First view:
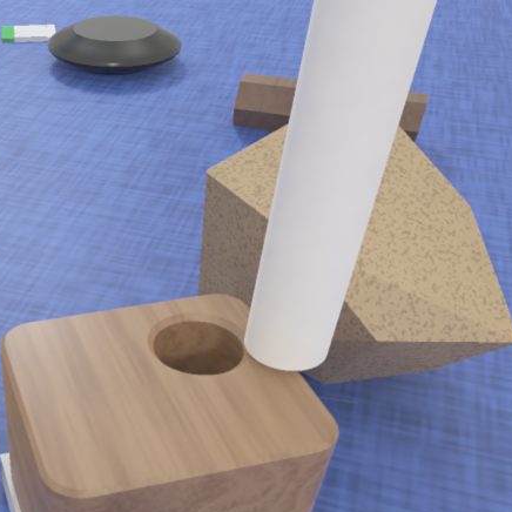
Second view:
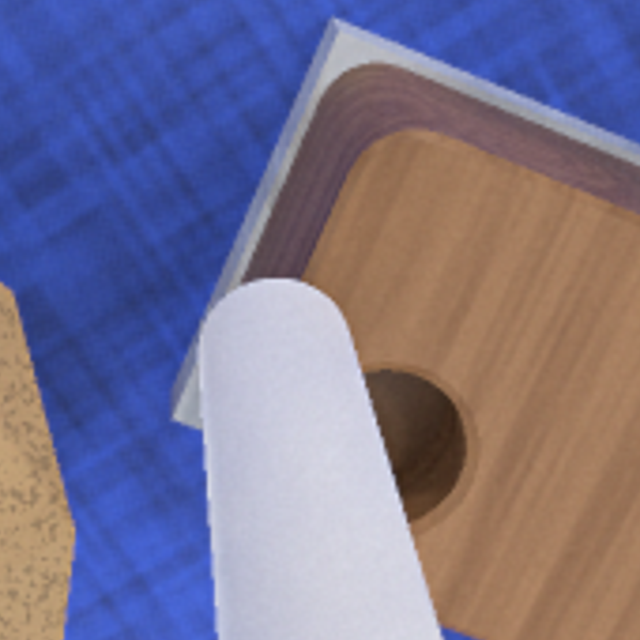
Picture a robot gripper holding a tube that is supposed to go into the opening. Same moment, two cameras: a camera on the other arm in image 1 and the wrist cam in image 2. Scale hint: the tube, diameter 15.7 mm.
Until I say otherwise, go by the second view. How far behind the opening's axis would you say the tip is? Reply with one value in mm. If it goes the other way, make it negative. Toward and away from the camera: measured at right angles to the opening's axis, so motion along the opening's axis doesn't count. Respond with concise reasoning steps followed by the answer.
The second view: tip at (274, 352), opening at (383, 454)
The first view: tip at (285, 345), opening at (199, 342)
Let g be the gap along the axis, d the offset away from the second view's camera, and s the offset to the right in the second view
s ≈ -8.3 mm
In the second view it looks -13.1 mm out along the axis: 0.37 g + 0.93 d + 0.05 s = -13.1
In the first view it looks 1.5 mm out along the axis: 0.81 g + 0.26 d - 0.53 s = 1.5
Solving: g = 0.9 mm, d = -14.0 mm
Final answer: -14.0
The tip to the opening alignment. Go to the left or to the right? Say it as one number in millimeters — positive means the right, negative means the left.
8.3
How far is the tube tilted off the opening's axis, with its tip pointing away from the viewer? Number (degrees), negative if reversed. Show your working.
If it were straight, the tube would be seen about 18° from end-on
It's seen about 18° from end-on
Its back end leans 18 - 18 = 0°
Final answer: 0
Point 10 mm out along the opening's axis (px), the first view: (205, 299)
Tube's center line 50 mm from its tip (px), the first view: (356, 66)
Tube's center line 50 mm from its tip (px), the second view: (310, 548)
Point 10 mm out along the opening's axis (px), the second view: (393, 489)
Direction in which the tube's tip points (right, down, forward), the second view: [0.00, -0.39, 0.92]
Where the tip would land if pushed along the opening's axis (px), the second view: (274, 349)
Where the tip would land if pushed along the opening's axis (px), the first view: (284, 349)
